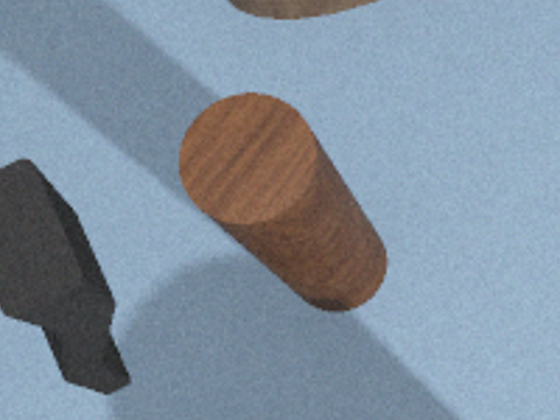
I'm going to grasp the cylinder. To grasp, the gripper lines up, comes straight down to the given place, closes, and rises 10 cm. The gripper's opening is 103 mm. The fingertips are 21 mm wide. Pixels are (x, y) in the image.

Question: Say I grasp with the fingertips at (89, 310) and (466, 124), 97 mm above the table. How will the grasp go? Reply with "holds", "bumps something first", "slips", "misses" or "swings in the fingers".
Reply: holds
